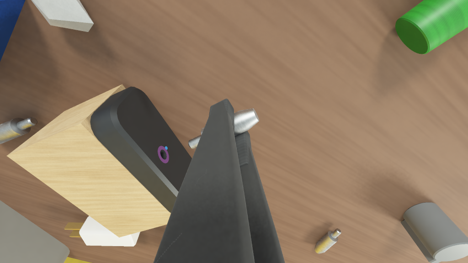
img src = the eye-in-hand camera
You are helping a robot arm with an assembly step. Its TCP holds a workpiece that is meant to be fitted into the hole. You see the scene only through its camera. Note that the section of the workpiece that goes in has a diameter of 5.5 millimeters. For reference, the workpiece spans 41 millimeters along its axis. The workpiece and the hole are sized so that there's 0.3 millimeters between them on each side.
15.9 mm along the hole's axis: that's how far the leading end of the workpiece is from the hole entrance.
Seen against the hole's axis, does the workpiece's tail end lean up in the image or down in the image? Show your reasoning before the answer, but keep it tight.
Tip at (190, 144)
30 mm back along its center line: (236, 123)
If it were straight, that would be at (239, 127)
The difference has a component of 4.3 px up in the image
At about 1.87 px/mm, that's 4.3 / 1.87 = 2.3 mm
Its tail end leans asin(2.3 / 30) = 4° that way, so its tip points down in the image
Answer: up
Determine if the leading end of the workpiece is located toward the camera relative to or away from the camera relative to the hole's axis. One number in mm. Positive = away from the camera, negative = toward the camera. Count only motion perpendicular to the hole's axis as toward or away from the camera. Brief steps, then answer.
Tip at (190, 144), hole at (163, 154)
Gap along the axis ≈ 15.9 mm
Pushed straight in, it lands at (166, 153)
Its miss has a component of 3.1 px away from the camera
Scale that way ≈ 0.93 px/mm
Offset = 3.1 / 0.93 = 3.3 mm
Answer: 3.3
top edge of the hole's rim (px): (161, 149)
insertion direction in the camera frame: [-0.92, 0.33, 0.22]
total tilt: 5 degrees
